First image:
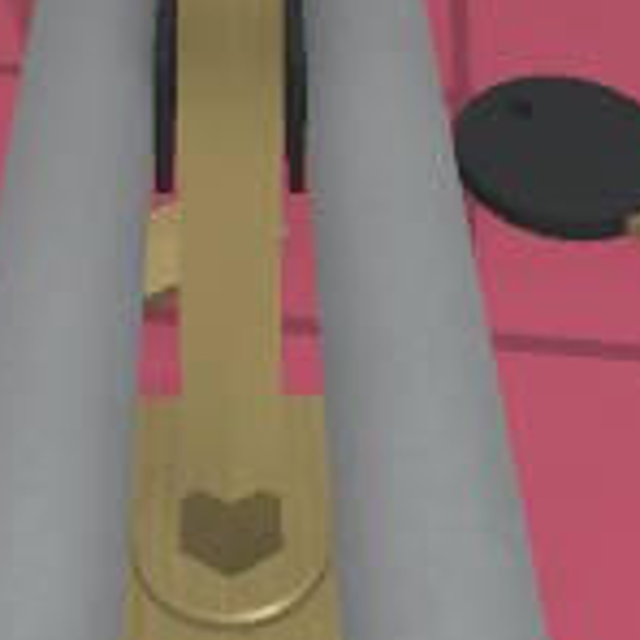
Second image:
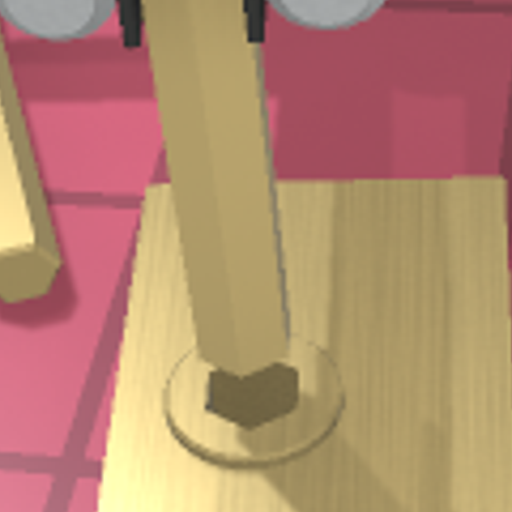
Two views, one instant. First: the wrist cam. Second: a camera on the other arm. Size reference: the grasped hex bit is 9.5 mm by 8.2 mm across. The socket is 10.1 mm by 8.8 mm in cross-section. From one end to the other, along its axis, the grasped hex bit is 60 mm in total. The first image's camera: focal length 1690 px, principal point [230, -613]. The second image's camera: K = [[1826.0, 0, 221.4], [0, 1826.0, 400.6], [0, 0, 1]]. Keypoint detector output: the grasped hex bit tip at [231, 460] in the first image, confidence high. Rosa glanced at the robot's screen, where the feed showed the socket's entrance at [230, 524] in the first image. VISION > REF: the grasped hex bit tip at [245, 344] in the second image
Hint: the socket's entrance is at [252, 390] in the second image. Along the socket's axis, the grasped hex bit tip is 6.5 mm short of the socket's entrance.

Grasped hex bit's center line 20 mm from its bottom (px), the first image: [230, 261]
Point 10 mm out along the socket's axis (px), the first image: [228, 427]
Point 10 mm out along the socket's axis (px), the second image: [243, 316]
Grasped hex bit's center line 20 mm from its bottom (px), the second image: [223, 180]
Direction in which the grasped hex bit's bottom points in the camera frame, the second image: [0.10, 0.67, 0.73]
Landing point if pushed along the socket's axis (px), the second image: [251, 391]
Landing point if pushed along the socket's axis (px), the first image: [232, 522]

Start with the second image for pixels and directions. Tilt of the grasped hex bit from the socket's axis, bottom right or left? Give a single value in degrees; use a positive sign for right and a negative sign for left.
0.6

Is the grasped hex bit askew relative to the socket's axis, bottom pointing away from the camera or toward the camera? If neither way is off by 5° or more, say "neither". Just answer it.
neither

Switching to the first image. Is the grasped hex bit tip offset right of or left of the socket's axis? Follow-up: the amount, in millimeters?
0.1 mm right
